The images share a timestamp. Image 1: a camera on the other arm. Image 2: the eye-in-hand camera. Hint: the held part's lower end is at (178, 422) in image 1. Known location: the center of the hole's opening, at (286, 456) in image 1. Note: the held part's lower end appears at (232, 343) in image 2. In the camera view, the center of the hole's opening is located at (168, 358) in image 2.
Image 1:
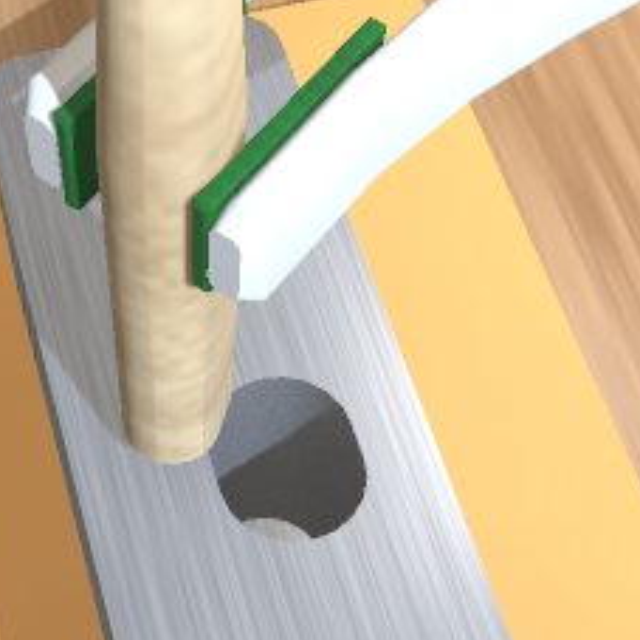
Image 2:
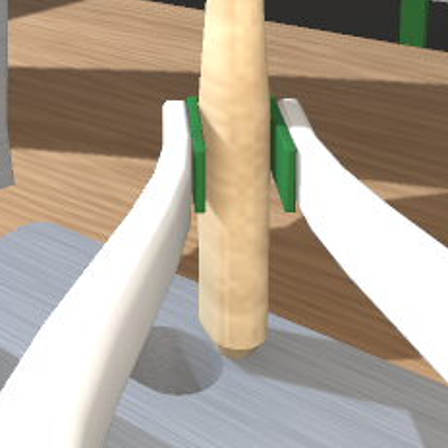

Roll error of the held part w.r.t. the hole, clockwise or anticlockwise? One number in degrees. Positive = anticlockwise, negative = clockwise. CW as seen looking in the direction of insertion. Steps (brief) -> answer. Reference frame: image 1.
Across its lower end, its midline runs from (150, 415) to (205, 429)
Matched to the hole, that would run from (150, 429) to (206, 416)
So it's rolled about 31° clockwise
Final answer: -31
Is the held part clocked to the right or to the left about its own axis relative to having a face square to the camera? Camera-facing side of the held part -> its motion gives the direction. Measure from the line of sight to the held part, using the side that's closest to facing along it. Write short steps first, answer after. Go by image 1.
Across its lower end, its midline runs from (150, 415) to (205, 429)
Square to the camera, that would run from (149, 423) to (207, 422)
So it's rolled about 17° to the left
Final answer: left
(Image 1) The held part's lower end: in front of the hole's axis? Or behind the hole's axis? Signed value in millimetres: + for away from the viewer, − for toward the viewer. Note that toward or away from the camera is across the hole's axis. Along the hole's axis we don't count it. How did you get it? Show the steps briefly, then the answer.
Image 1: lower end at (178, 422), hole at (286, 456)
Image 2: lower end at (232, 343), hole at (168, 358)
Let g be the gap along the axis, d the offset away from image 1's camera, and s the offset to the right in image 1
s ≈ -11.9 mm
In image 1 it looks 2.2 mm out along the axis: 0.49 g + 0.87 d + 0.07 s = 2.2
In image 2 it looks 2.5 mm out along the axis: 0.81 g - 0.48 d - 0.34 s = 2.5
Solving: g = 0.1 mm, d = 3.4 mm
Final answer: +3.4
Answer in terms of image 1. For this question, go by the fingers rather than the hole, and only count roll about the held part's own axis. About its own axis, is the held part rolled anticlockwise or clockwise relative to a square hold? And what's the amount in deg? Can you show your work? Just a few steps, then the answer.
Across its lower end, its midline runs from (150, 415) to (205, 429)
Square in the fingers, that would run from (155, 407) to (200, 438)
So it's rolled about 22° anticlockwise
Final answer: 22° anticlockwise
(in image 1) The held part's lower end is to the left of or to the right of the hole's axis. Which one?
left
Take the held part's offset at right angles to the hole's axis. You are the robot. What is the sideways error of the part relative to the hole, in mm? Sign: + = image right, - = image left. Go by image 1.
-11.9 mm
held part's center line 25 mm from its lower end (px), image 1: (175, 282)
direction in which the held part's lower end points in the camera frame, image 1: [0.01, 0.40, 0.92]
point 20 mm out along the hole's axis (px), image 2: (167, 255)
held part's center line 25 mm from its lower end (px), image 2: (233, 216)
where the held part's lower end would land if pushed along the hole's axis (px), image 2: (232, 344)
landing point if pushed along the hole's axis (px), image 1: (178, 423)
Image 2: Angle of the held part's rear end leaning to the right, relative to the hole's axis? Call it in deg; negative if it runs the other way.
0
